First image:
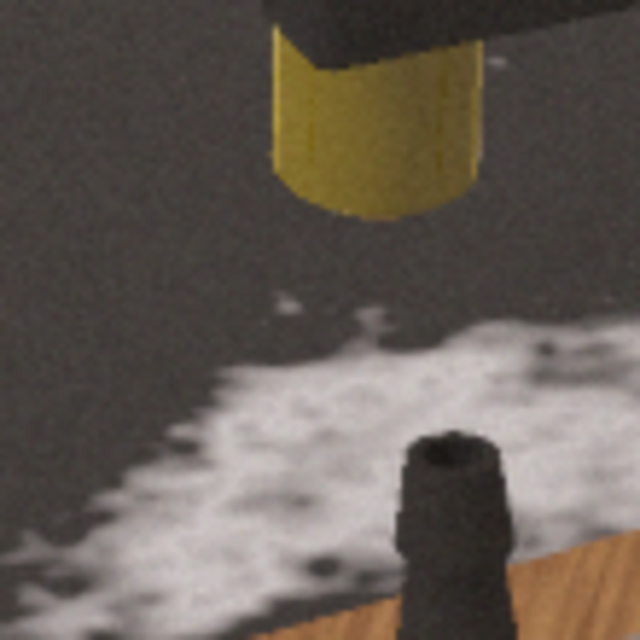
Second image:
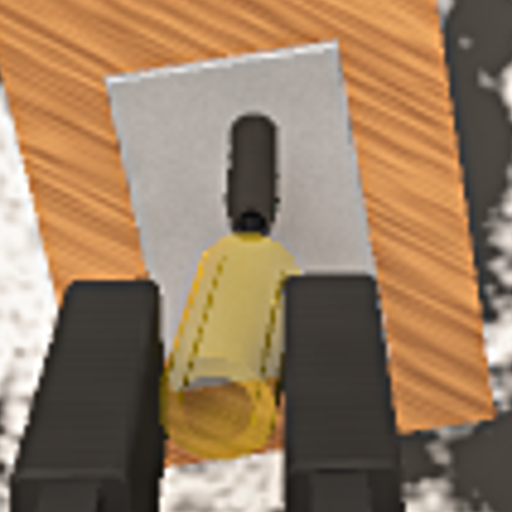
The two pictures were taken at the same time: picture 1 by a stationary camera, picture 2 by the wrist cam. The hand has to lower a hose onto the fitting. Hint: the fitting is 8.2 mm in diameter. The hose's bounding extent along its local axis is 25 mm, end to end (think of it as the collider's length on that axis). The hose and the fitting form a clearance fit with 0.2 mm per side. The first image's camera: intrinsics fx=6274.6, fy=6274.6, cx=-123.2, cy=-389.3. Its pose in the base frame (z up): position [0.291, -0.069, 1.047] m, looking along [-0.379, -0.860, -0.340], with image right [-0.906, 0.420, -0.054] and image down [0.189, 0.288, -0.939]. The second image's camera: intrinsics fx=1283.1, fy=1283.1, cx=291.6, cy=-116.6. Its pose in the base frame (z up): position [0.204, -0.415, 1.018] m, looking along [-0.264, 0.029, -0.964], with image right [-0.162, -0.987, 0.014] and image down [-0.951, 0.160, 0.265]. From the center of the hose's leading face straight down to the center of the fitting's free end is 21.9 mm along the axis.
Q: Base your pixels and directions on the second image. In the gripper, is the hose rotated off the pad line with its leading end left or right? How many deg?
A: 7 deg right
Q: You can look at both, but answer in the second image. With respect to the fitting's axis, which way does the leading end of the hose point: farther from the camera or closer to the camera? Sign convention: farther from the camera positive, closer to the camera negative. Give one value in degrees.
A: -1
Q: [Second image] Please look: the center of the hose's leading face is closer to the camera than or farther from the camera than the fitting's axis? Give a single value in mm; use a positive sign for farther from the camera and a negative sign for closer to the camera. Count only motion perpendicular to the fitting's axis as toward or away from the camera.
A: -5
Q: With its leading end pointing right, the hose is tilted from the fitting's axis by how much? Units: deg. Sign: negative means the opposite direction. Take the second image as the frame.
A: 7
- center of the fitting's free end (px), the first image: (452, 453)
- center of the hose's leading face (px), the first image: (374, 165)
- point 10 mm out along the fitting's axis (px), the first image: (449, 318)
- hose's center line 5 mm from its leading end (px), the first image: (376, 99)
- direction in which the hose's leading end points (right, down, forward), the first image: [0.01, 0.89, 0.45]
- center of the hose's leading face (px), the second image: (249, 277)
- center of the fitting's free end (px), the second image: (251, 222)
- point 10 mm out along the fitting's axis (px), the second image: (250, 260)
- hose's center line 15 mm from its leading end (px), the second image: (231, 350)
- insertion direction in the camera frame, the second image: [-0.01, -0.27, 0.96]
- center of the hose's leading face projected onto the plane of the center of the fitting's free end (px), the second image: (252, 193)
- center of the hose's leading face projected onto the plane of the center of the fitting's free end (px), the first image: (383, 465)
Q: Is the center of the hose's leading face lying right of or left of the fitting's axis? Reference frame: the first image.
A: left
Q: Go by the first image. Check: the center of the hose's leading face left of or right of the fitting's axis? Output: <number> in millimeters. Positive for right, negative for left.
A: -5
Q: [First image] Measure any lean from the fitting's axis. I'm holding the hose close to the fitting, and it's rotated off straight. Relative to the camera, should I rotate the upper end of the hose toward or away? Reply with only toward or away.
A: away
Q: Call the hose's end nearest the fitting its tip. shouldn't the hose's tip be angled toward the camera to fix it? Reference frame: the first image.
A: yes
